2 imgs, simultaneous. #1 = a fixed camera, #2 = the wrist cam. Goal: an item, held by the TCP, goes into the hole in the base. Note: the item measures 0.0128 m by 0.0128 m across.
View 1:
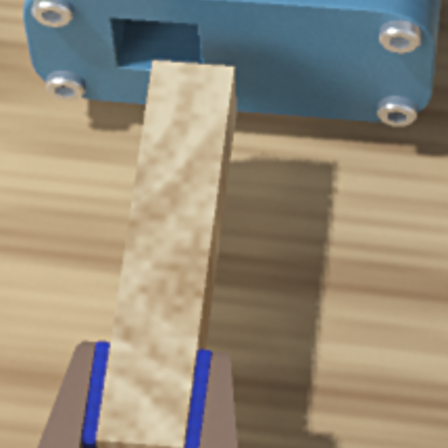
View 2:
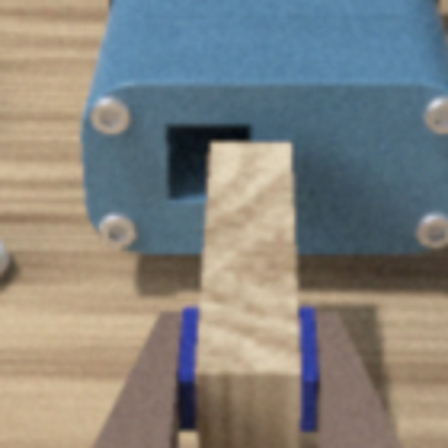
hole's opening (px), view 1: (157, 46)
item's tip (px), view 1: (195, 86)
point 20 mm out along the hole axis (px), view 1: (141, 152)
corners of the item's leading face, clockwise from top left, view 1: (152, 60), (234, 66), (236, 111), (157, 104)
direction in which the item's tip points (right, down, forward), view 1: [0.11, -0.89, 0.44]
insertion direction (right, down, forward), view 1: [0.11, -0.89, 0.44]
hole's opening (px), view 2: (209, 163)
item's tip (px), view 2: (251, 178)
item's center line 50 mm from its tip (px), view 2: (249, 344)
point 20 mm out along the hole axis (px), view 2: (205, 219)
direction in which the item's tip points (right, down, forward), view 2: [0.00, -0.53, 0.85]
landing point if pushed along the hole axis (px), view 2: (251, 158)
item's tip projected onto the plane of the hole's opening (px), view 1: (200, 46)

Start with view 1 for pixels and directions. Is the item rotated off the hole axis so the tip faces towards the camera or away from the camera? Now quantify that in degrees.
0°

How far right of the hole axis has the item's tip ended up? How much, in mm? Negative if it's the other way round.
6.9

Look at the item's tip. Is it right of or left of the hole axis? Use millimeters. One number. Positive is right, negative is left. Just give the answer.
6.9

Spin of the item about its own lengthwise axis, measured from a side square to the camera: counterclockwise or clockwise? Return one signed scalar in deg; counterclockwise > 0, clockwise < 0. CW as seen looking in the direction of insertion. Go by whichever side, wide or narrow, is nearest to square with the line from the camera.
7

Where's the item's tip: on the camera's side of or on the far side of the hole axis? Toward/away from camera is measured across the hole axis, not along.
camera's side

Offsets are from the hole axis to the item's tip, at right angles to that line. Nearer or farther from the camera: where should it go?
farther
